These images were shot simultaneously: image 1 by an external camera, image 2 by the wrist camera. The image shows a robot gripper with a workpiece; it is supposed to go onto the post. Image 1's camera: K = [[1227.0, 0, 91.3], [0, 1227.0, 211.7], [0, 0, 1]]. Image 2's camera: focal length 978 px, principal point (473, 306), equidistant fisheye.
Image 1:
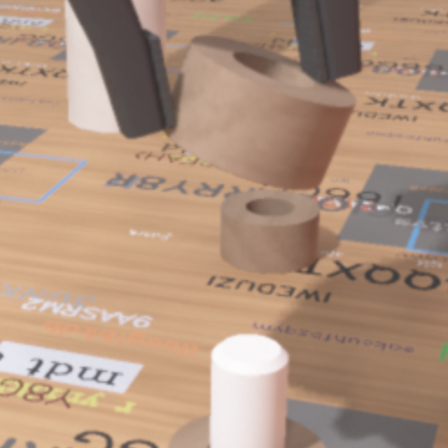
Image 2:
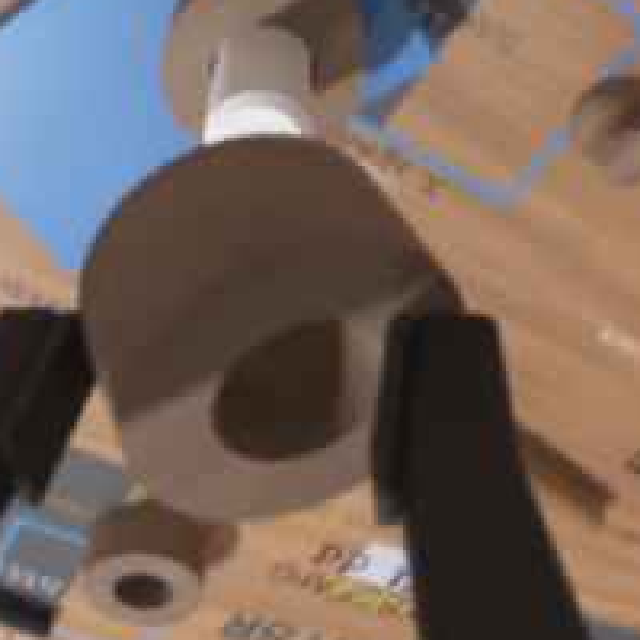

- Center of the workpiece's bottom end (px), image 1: (240, 151)
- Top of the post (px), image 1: (250, 348)
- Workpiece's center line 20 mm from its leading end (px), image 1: (272, 72)
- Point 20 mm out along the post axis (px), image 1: (252, 272)
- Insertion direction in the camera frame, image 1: [0.02, 0.93, 0.37]
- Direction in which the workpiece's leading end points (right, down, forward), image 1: [-0.32, 0.88, 0.35]
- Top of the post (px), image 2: (258, 146)
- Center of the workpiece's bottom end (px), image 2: (239, 278)
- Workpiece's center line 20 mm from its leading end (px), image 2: (299, 390)
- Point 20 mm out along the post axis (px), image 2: (256, 210)
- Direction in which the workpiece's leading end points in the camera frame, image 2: [-0.48, -0.61, 0.64]
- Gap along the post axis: 47.5 mm
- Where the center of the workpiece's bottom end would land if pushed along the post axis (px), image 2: (250, 103)
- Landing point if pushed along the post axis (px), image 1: (236, 334)
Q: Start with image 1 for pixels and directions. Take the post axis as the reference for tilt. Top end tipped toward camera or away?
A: away
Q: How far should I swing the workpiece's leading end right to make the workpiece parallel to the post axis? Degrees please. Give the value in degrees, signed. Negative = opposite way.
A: +19
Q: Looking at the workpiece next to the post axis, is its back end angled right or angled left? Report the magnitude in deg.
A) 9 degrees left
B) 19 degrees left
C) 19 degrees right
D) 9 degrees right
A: C
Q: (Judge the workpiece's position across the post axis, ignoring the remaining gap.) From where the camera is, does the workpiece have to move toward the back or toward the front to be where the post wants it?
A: front
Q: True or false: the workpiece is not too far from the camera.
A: False
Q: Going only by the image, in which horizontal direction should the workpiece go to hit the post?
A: Rightward
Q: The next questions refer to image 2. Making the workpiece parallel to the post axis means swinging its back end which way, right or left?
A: Left
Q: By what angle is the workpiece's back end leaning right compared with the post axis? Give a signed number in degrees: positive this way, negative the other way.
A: +20
